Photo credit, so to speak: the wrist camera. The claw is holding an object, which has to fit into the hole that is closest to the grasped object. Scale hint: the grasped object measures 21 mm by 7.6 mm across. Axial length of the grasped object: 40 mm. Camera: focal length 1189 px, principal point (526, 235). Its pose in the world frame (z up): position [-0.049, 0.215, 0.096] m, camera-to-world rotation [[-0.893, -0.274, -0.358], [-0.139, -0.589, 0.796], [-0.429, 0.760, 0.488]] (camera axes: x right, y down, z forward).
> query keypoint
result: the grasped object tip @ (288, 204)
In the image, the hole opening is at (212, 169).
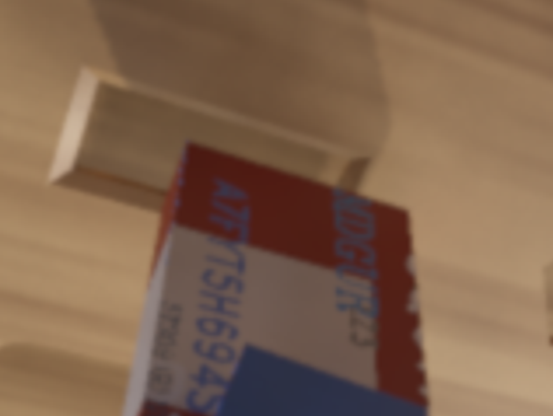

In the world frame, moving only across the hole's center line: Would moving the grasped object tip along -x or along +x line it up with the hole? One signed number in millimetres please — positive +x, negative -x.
7.2

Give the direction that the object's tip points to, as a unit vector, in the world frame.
[0.00, 1.00, 0.00]

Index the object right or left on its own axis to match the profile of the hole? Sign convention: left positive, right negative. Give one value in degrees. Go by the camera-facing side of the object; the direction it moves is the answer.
1

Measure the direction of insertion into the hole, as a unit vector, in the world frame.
[0.00, 1.00, 0.00]

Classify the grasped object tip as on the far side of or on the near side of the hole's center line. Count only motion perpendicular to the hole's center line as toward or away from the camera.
Far side

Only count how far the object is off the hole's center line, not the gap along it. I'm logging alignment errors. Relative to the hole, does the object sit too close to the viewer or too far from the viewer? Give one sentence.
It sits too far from the viewer.

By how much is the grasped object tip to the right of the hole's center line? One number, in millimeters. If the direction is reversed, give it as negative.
7.1

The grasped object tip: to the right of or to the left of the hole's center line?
Right

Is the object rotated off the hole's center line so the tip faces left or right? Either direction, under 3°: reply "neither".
neither

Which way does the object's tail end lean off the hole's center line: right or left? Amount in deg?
0°

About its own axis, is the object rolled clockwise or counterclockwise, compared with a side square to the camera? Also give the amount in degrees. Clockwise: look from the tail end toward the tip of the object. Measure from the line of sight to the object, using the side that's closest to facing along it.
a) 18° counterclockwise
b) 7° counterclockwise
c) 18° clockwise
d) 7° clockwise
c

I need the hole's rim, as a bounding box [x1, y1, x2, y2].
[69, 85, 350, 244]

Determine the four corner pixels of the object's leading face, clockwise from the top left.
(192, 144), (401, 209), (375, 260), (170, 200)

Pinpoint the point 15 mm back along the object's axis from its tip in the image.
(284, 307)

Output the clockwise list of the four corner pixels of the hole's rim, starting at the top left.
(96, 85), (350, 164), (314, 244), (69, 174)

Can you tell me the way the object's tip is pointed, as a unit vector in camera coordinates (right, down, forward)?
[-0.14, -0.59, 0.80]

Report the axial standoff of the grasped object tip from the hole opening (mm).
2.8

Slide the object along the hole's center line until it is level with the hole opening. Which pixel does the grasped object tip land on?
(288, 188)
